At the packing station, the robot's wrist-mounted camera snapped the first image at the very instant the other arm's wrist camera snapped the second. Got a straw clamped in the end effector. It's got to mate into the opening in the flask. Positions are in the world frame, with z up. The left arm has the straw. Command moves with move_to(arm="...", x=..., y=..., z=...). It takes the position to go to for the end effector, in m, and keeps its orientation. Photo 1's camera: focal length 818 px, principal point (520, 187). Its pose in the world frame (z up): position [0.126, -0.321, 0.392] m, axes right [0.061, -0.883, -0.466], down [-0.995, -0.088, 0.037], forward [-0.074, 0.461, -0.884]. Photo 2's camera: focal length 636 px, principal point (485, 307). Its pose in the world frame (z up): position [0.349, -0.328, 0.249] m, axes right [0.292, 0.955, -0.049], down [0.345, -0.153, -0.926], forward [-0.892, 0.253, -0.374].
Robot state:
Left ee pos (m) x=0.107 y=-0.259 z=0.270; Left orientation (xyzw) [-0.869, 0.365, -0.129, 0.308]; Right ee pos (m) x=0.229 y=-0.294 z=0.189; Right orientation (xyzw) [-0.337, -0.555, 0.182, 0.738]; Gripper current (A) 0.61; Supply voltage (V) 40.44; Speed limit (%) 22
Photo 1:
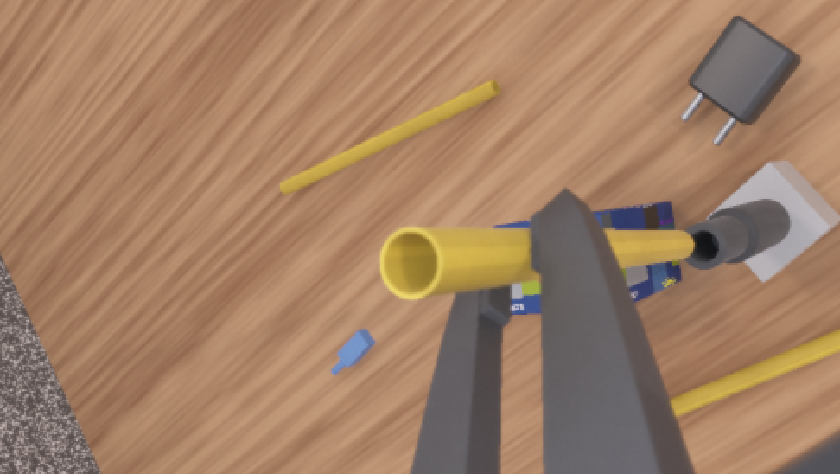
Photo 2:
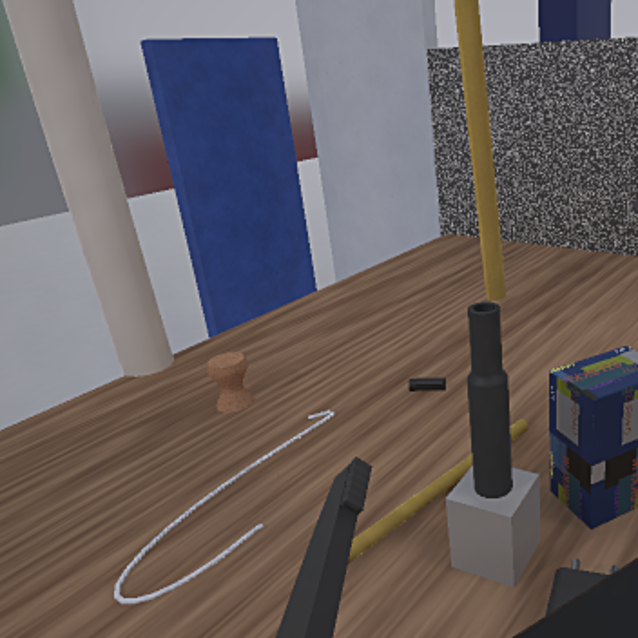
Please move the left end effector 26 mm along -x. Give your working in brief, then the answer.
Now at x=0.107 y=-0.259 z=0.270
Move by x=-0.026 y=0.000 z=0.000
x: 0.107 - 0.026 = 0.081
y: -0.259 + 0.000 = -0.259
z: 0.270 + 0.000 = 0.270
So: move_to(arm="left", x=0.081, y=-0.259, z=0.270)
